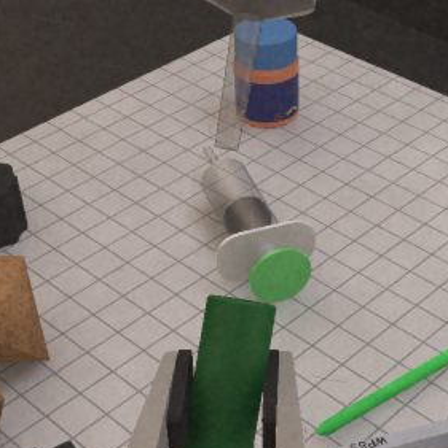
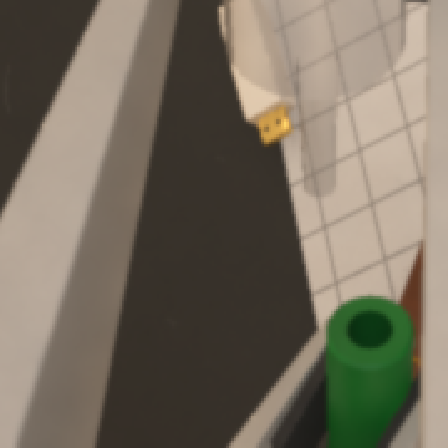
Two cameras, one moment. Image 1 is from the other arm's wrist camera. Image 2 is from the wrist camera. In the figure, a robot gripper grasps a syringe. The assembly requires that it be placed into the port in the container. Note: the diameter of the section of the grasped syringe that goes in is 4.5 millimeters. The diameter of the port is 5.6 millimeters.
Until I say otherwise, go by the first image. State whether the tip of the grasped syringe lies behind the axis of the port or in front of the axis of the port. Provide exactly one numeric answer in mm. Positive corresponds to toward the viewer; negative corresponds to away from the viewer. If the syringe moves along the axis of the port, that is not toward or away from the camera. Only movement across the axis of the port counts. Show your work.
The first image: tip at (226, 148), port at (242, 300)
The second image: tip at (319, 185), port at (369, 329)
Let g be the gap along the axis, d the offset away from the first image's camera, and s the offset to the right in the first image
s ≈ -6.0 mm
In the first image it looks 22.0 mm out along the axis: 1.0 g + 0.03 d = 22.0
In the second image it looks -5.7 mm across the axis (right is positive): 0.64 d + 0.77 s = -5.7
Solving: g = 22.1 mm, d = -1.7 mm
So: 1.7
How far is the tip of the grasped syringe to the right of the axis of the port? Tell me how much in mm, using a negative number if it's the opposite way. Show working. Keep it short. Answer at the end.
Tip at (226, 148), port at (242, 300)
Gap along the axis ≈ 22.0 mm
Pushed straight in, it lands at (202, 293)
Its miss has a component of 40.3 px to the left
Scale that way ≈ 6.66 px/mm
Offset = 40.3 / 6.66 = 6.1 mm
So: -6.1
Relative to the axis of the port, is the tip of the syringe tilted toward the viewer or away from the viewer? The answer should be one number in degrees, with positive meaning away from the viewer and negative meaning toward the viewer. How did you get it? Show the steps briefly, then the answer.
Tip at (226, 148)
20 mm back along its center line: (248, 15)
If it were straight, that would be at (248, 15)
The difference has a component of 0.0 px toward the viewer
At about 1.69 px/mm, that's 0.0 / 1.69 = 0.0 mm
Its tail end leans asin(0.0 / 20) = 0° that way
So: 0
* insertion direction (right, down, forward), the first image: [-0.16, 0.99, 0.02]
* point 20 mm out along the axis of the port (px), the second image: (370, 215)
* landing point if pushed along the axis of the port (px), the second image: (322, 312)
